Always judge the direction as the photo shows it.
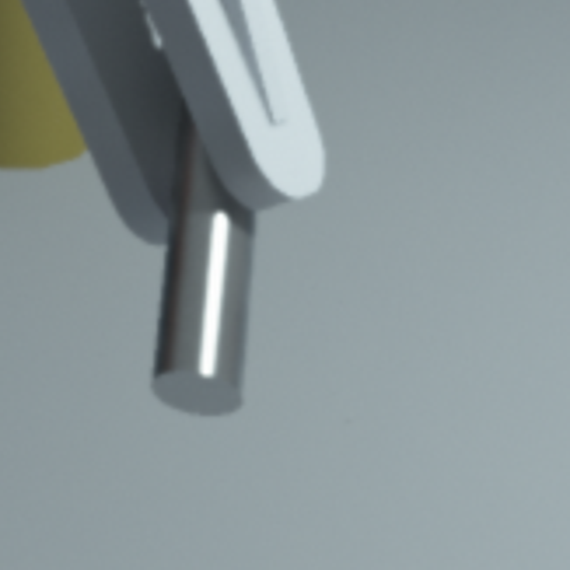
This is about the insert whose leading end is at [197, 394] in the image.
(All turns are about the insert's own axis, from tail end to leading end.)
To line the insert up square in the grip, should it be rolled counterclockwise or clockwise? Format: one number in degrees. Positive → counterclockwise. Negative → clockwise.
+18
